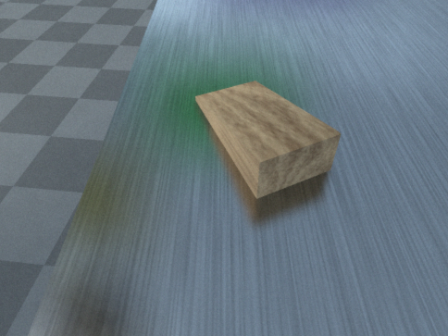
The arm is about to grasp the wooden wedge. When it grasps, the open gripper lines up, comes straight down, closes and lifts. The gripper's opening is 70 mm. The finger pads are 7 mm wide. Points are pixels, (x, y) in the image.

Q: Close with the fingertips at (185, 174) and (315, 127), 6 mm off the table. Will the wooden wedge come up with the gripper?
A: Yes.
